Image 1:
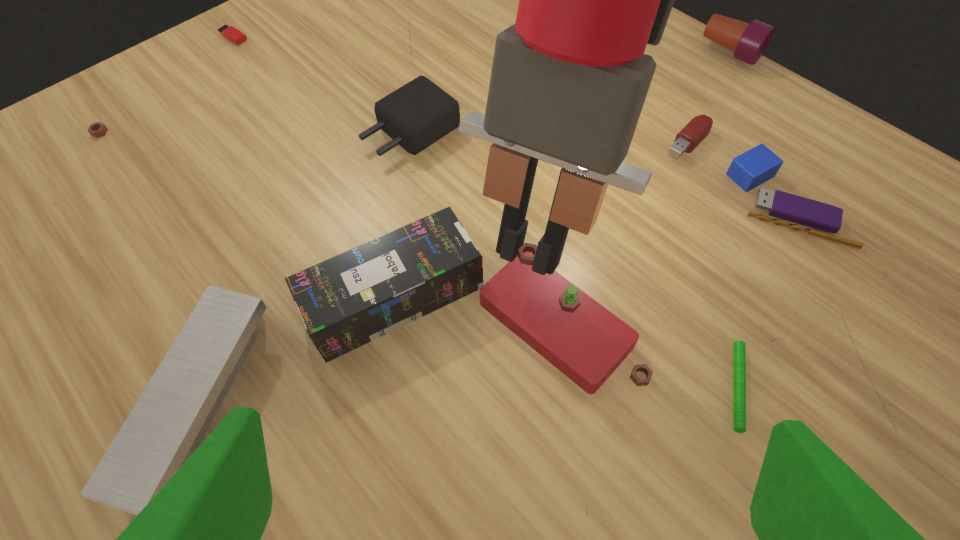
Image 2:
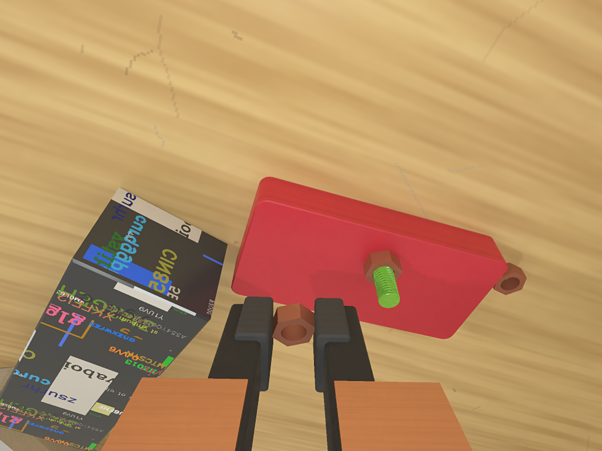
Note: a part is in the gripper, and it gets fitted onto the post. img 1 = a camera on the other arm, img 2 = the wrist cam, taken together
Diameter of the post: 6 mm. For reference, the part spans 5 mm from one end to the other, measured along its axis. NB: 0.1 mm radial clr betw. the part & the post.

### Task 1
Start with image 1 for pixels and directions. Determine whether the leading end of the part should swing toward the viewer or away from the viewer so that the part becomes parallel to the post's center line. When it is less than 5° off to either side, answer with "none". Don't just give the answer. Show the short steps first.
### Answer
Leading end at (527, 256)
10 mm back along its center line: (530, 246)
If it were straight, that would be at (528, 245)
The difference has a component of 0.4 px toward the viewer
At about 1.68 px/mm, that's 0.4 / 1.68 = 0.2 mm
Its rear end leans asin(0.2 / 10) = 1° that way, so its leading end points away from the viewer
Final answer: none

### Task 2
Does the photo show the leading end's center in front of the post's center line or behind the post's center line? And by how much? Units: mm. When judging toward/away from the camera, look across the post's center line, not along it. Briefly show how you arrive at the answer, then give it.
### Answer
Image 1: leading end at (527, 256), post at (572, 289)
Image 2: leading end at (292, 316), post at (389, 301)
Let g be the gap along the axis, d the offset away from image 1's camera, and s the offset to the right in image 1
s ≈ -24.3 mm
In image 1 it looks 11.4 mm out along the axis: 0.51 g + 0.86 d + 0.07 s = 11.4
In image 2 it looks -0.4 mm out along the axis: 0.75 g - 0.66 d = -0.4
Solving: g = 8.5 mm, d = 10.2 mm
Final answer: 10.2 mm behind
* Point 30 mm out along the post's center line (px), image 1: (579, 256)
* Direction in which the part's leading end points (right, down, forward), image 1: [-0.04, 0.49, 0.87]
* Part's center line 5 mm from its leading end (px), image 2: (293, 332)
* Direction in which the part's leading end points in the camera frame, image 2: [-0.07, -0.60, 0.80]
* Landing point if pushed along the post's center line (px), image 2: (293, 292)
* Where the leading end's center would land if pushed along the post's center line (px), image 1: (527, 265)

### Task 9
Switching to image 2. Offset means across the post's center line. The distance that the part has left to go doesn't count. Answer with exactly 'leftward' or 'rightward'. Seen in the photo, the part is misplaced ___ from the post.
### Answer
leftward

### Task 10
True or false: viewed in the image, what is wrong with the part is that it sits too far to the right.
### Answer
False
